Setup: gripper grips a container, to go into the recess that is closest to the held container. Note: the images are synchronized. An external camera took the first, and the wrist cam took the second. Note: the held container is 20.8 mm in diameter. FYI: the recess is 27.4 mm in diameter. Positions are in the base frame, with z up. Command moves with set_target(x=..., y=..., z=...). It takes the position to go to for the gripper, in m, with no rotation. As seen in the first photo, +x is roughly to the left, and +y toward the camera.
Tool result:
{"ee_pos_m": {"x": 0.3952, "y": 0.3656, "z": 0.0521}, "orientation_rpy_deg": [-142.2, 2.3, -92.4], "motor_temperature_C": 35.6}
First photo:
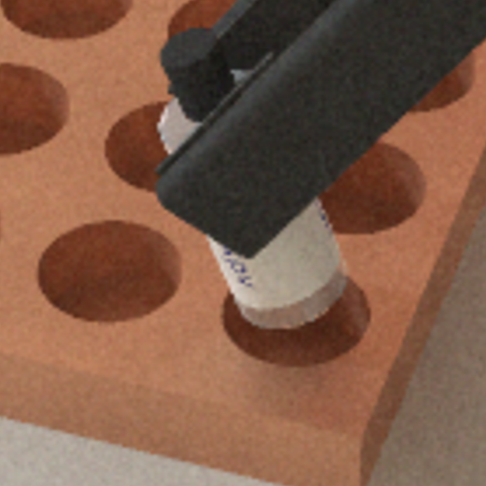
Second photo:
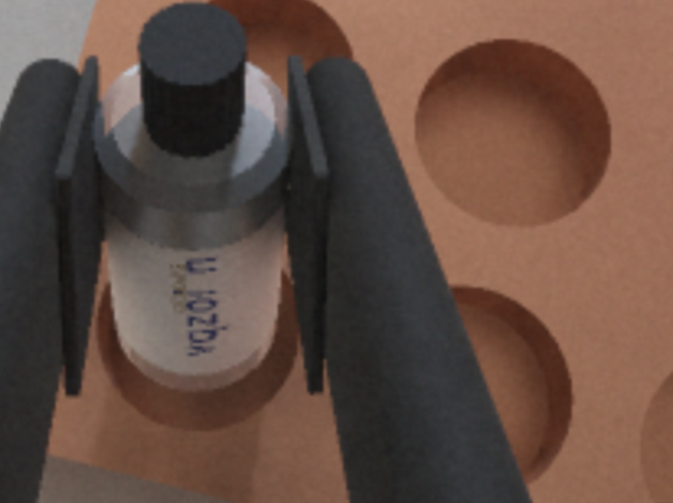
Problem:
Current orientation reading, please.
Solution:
[-142.2, 2.3, -92.4]
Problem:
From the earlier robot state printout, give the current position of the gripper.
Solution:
{"x": 0.3952, "y": 0.3656, "z": 0.0521}
